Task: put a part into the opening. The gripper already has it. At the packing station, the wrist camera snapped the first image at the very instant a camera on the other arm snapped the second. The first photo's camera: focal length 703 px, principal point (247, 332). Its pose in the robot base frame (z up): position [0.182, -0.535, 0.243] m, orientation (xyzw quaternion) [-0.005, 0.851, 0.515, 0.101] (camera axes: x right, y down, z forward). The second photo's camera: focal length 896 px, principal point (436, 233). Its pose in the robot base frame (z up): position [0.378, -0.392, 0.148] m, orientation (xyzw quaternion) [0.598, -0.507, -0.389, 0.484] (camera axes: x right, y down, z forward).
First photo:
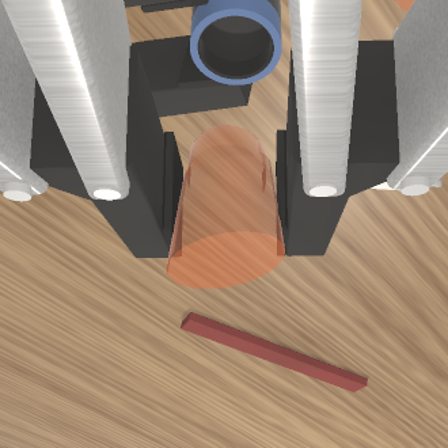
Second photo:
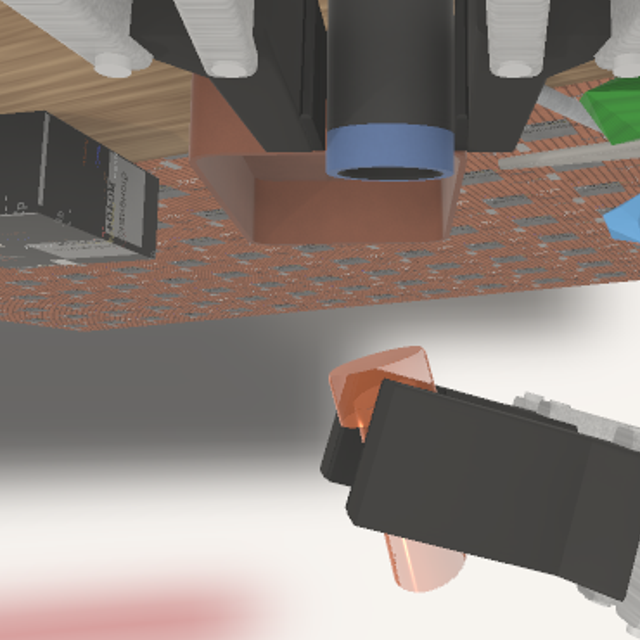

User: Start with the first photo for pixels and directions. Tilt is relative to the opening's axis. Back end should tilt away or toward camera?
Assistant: away
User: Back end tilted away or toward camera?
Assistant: toward
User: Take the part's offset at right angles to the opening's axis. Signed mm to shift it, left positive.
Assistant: -1.5 mm
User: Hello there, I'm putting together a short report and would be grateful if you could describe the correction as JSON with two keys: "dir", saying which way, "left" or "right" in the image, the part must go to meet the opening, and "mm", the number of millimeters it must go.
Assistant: {"dir": "right", "mm": 1.5}
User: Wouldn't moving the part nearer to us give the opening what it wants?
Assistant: Yes
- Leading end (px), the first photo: (227, 157)
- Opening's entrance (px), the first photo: (235, 49)
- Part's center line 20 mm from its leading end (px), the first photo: (226, 208)
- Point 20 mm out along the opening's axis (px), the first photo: (234, 106)
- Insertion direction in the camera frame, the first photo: [0.01, -0.88, 0.48]
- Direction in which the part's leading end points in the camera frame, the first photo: [-0.01, -0.72, 0.70]
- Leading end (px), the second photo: (376, 360)
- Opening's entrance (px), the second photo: (390, 174)
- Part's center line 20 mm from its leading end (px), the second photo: (405, 468)
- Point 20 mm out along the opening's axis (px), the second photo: (390, 284)
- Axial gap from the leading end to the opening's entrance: 33.5 mm
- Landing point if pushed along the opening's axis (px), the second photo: (376, 172)
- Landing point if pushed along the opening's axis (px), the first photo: (229, 58)
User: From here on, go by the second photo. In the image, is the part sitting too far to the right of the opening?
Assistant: No
